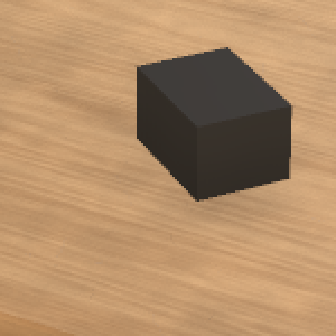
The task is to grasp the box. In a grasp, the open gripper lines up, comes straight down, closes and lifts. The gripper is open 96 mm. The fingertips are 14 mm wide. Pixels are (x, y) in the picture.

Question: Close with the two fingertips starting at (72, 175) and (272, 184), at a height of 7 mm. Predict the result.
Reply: It slips out as the fingers close.
